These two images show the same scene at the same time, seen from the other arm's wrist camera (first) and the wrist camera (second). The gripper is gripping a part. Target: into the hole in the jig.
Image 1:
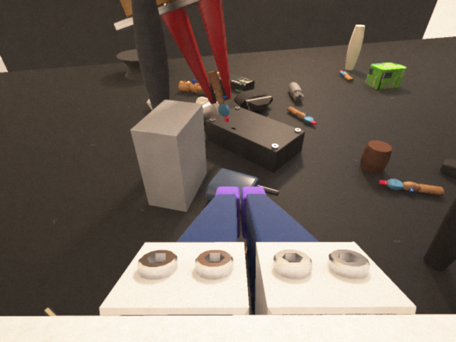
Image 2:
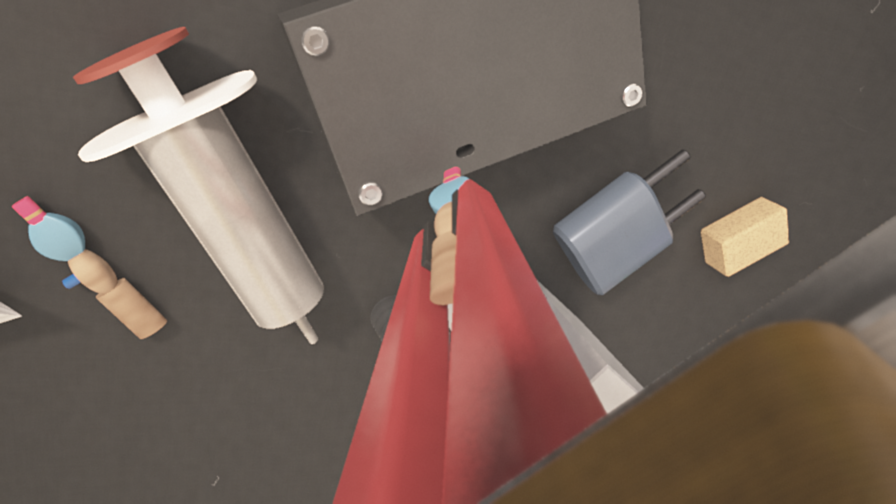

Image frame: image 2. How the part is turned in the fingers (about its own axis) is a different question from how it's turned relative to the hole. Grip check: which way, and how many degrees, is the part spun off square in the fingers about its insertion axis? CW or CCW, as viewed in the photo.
CW 26.6°
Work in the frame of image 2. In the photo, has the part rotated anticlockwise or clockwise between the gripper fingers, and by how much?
It has rotated 26.6° clockwise between the fingers.
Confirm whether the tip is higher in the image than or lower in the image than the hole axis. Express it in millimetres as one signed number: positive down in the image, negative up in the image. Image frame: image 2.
+3
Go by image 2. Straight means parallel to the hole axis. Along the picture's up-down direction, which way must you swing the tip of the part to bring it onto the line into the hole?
Downward
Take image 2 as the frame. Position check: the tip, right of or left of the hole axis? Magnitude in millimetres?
6 mm left
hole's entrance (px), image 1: (233, 128)
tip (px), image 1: (227, 121)
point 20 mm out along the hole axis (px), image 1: (233, 110)
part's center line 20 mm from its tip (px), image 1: (221, 102)
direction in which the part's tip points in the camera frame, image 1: [0.28, 0.86, 0.42]
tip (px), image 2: (452, 172)
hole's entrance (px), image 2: (465, 151)
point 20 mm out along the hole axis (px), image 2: (493, 174)
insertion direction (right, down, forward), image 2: [-0.30, -0.44, 0.85]
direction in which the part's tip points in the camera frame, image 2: [0.01, -0.59, 0.81]
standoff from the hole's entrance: 6 mm
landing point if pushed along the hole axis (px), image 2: (445, 165)
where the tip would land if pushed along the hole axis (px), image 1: (227, 127)
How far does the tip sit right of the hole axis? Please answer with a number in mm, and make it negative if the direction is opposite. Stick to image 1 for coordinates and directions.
-6
